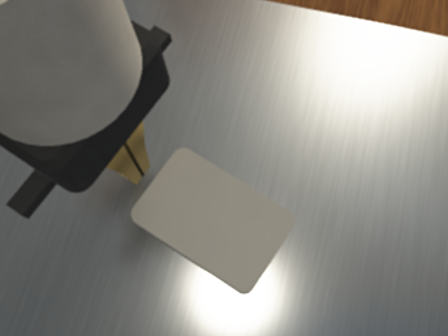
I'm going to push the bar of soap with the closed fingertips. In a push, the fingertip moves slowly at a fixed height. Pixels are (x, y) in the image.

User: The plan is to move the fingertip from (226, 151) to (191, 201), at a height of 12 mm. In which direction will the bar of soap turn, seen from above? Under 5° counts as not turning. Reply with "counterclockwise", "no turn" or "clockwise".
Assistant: counterclockwise
